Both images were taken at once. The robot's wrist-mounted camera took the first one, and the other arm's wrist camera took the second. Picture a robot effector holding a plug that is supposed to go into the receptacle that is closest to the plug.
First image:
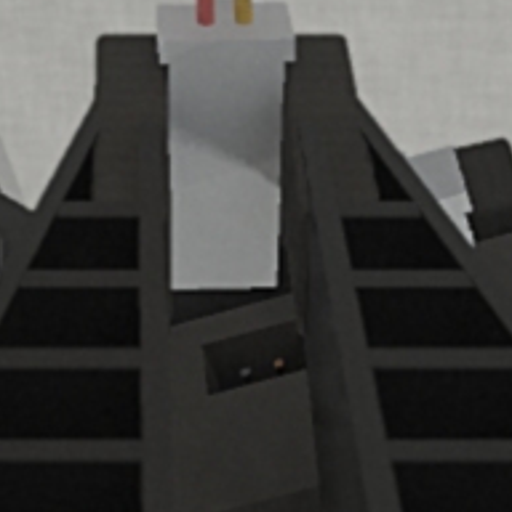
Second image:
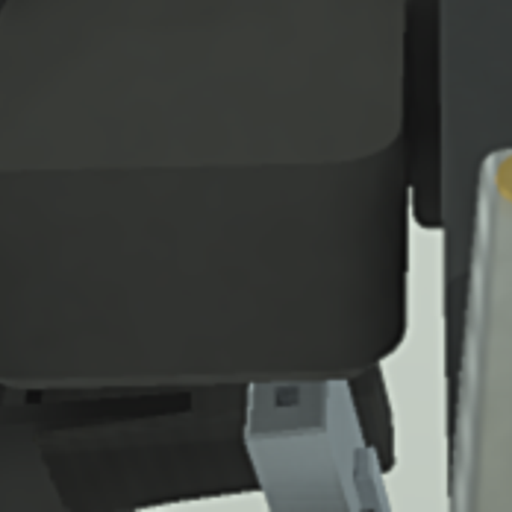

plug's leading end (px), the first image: [219, 270]
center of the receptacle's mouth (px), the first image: [257, 355]
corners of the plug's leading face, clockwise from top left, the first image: [163, 251], [268, 249], [275, 288], [167, 291]
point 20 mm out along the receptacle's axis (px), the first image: [189, 190]
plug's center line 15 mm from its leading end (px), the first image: [222, 118]
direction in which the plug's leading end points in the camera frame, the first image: [0.00, 0.91, 0.41]
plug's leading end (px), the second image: [288, 377]
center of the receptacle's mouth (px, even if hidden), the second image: [281, 239]
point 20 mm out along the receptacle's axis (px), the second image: [295, 484]
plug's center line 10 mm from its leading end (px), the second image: [313, 459]
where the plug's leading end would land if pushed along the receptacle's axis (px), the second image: [280, 241]
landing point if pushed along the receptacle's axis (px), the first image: [254, 356]
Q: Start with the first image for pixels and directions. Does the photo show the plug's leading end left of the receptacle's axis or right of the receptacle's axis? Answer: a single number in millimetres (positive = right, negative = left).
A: 0
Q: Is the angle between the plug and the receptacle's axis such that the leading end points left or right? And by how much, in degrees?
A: left, 19.3 deg
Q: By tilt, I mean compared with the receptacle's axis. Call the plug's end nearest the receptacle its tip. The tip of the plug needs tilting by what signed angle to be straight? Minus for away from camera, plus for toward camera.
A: -3.5°
